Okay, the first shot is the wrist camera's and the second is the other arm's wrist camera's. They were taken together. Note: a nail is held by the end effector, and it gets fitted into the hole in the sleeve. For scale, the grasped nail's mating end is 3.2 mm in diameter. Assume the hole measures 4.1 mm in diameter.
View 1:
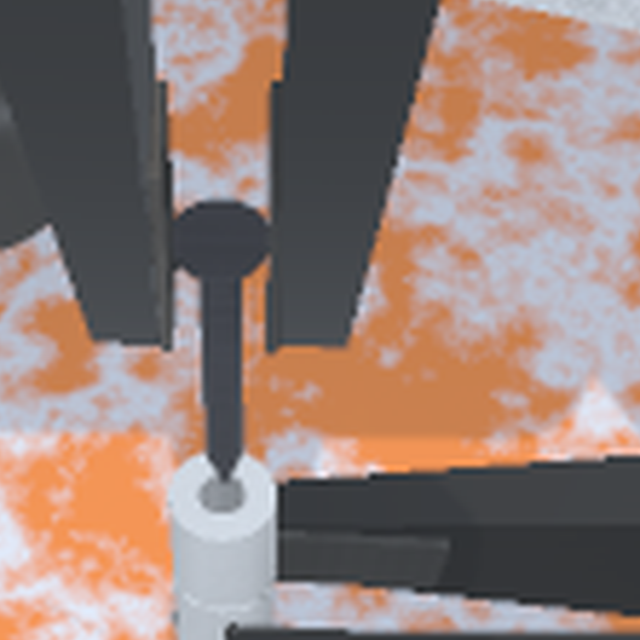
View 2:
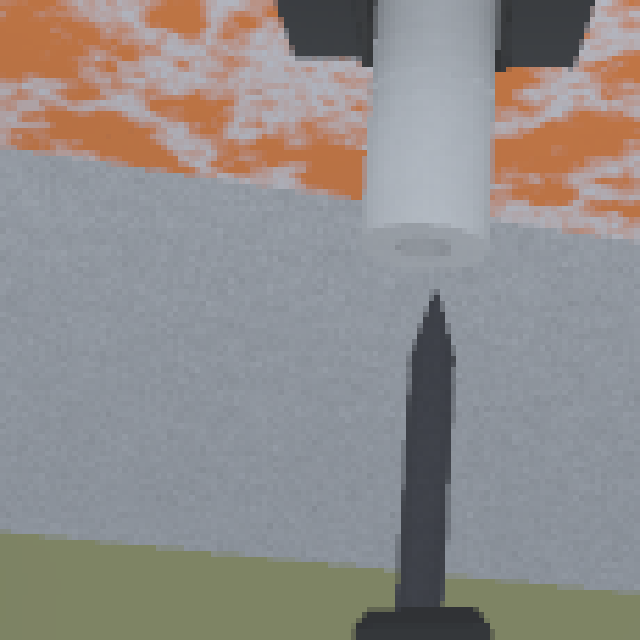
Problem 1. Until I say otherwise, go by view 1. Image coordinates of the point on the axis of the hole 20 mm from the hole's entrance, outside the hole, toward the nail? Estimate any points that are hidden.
(219, 353)

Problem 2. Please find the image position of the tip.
(224, 482)

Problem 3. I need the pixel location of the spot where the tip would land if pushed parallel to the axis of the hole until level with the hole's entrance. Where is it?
(225, 504)

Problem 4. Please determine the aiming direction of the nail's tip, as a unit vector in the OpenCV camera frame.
[0.06, 0.58, 0.81]

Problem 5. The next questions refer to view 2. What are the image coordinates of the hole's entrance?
(423, 247)

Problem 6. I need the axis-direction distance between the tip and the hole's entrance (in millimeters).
4 mm

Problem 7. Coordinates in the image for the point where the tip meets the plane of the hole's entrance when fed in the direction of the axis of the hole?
(438, 247)

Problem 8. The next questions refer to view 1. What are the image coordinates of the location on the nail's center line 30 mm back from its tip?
(220, 250)

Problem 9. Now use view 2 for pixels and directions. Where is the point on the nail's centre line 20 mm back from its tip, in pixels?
(421, 575)

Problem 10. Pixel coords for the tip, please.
(436, 293)

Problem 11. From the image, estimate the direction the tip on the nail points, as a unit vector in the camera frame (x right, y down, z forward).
[0.06, -0.90, 0.42]

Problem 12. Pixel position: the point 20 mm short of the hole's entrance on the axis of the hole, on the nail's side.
(408, 522)

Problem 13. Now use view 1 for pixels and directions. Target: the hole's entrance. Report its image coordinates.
(222, 494)

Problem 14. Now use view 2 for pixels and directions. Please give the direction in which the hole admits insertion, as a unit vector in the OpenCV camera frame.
[0.06, -0.90, 0.42]

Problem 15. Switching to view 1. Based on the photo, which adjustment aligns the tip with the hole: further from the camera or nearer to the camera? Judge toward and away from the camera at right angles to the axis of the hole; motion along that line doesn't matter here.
Further

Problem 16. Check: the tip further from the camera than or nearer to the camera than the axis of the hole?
Nearer
